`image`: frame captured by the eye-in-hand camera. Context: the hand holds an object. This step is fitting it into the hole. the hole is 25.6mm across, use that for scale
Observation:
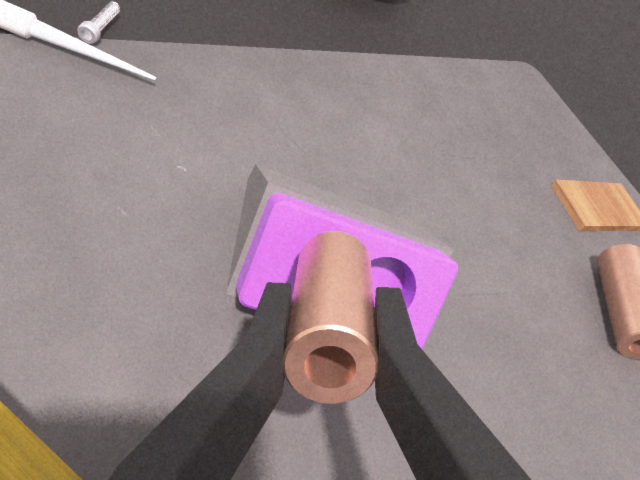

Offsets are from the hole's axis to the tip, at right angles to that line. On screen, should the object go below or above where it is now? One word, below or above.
below
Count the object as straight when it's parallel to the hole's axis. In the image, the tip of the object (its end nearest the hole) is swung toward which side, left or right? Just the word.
right
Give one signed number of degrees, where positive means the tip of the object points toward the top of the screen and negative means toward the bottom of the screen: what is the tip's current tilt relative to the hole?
9
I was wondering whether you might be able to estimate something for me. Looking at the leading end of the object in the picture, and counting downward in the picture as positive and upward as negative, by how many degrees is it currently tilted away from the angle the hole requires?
-9°
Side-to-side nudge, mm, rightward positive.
21.4 mm
